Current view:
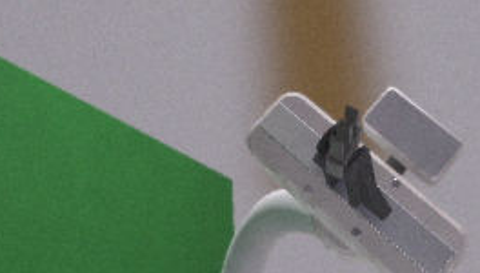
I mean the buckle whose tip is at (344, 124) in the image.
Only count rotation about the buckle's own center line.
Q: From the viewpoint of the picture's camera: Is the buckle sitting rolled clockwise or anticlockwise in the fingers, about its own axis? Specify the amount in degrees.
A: anticlockwise, 16°
